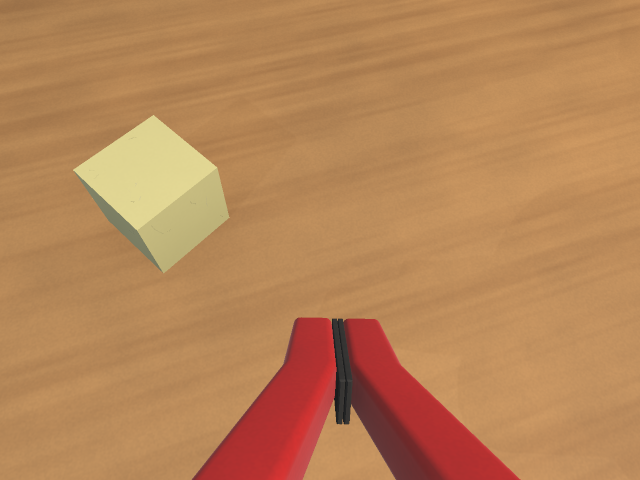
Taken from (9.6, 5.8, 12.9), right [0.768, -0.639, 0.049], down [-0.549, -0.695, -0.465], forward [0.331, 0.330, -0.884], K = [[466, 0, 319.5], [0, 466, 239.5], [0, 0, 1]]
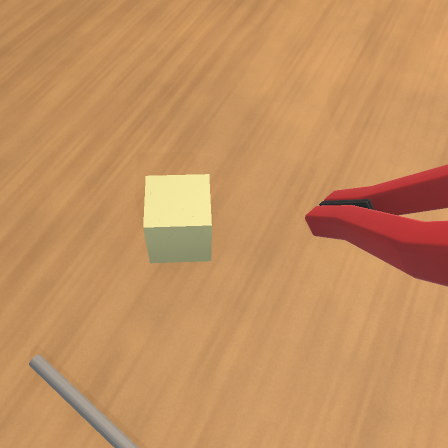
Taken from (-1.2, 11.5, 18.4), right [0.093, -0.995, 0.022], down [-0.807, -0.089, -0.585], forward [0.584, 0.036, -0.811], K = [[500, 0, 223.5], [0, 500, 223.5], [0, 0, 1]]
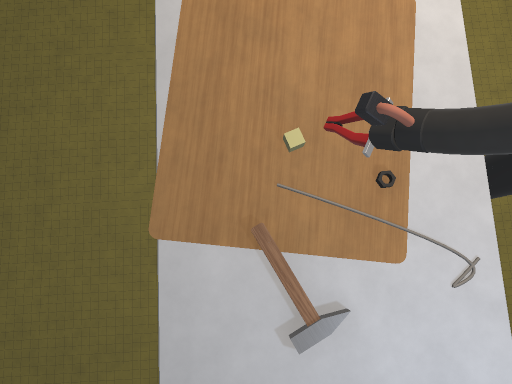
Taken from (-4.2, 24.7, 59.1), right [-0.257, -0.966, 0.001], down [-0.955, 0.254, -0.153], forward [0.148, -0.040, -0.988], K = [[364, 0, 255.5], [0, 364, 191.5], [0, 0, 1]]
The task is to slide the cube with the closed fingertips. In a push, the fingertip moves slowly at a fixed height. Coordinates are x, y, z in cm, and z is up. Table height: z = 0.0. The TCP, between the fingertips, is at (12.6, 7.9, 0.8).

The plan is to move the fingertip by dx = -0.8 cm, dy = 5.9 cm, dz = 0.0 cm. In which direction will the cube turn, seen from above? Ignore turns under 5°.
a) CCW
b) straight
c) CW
a

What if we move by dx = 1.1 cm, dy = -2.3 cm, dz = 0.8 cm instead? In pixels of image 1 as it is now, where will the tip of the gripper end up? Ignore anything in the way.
(433, 370)

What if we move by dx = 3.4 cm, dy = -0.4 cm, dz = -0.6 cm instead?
(429, 281)

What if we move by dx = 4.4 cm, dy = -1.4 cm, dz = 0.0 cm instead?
(482, 279)
